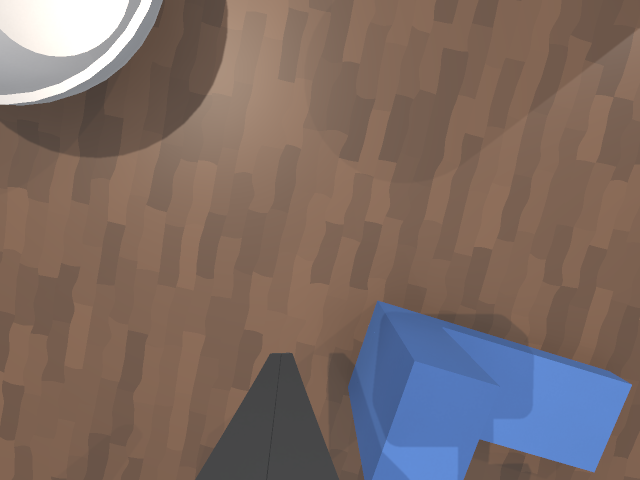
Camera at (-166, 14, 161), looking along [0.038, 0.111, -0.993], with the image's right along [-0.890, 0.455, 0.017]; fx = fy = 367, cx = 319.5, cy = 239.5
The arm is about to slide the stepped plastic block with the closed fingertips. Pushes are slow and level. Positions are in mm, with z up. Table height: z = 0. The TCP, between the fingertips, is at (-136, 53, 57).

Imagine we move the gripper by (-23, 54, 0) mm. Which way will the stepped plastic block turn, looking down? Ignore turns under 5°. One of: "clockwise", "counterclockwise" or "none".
counterclockwise

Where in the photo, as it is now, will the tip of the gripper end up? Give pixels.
(427, 477)

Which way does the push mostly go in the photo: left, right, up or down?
right

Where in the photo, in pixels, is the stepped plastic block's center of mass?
(453, 390)
